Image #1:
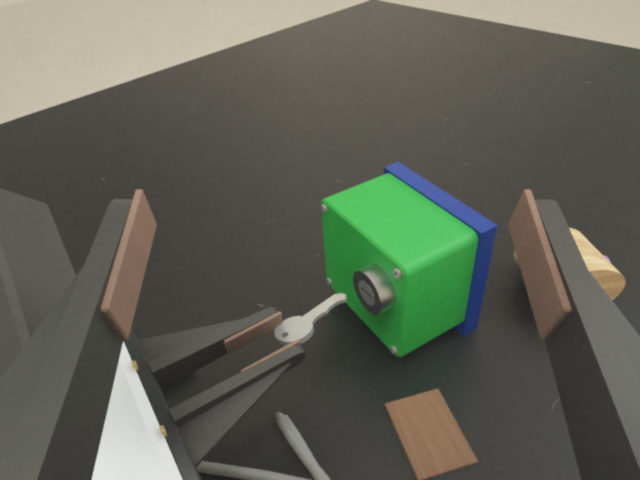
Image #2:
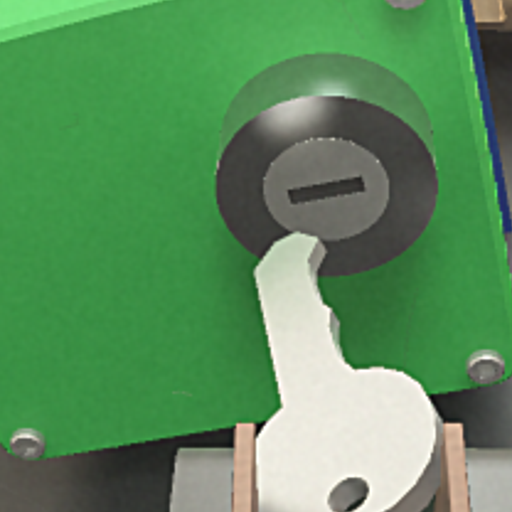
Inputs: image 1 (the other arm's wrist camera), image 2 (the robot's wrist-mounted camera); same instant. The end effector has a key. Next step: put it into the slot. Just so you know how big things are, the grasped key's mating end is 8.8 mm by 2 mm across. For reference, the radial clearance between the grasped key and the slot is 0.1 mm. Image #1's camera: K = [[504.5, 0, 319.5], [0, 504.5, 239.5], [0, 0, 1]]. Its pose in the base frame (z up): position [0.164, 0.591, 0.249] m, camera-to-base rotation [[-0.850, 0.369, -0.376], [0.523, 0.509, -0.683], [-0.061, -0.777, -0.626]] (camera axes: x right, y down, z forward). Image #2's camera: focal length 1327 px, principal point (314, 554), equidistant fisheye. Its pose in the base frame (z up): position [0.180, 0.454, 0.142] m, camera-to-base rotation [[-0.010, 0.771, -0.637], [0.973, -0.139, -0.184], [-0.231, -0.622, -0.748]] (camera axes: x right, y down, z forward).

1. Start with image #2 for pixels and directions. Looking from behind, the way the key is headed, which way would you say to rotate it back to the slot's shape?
Clockwise.
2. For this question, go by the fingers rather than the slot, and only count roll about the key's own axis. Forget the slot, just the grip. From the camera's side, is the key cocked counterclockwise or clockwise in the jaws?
counterclockwise
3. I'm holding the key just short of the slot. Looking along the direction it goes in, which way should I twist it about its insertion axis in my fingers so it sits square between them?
Clockwise
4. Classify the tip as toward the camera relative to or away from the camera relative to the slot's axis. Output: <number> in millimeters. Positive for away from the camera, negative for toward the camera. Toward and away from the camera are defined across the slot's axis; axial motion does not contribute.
-1
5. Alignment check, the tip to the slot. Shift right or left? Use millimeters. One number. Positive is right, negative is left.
4
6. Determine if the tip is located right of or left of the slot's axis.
left
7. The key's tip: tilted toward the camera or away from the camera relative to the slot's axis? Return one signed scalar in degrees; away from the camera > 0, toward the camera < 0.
2.2
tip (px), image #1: (344, 295)
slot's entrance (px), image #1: (366, 293)
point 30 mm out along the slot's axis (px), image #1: (319, 316)
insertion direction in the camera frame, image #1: [0.85, -0.37, 0.38]
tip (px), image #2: (289, 243)
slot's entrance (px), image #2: (326, 190)
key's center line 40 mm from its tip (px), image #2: (354, 501)
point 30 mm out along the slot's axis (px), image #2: (325, 360)
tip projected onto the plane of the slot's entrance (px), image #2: (292, 184)
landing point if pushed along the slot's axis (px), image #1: (362, 286)
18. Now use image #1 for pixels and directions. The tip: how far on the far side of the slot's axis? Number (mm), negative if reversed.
1
